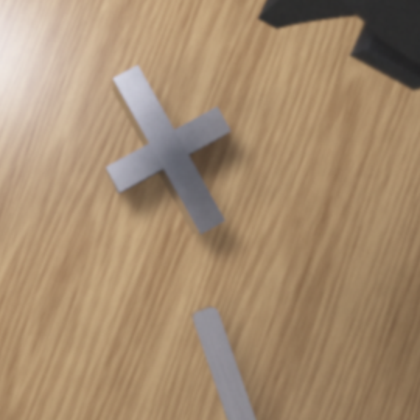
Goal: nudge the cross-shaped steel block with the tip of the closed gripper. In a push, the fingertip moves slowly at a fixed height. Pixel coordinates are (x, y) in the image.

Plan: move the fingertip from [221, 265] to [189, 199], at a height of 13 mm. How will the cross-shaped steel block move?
It slides along with almost no turn.
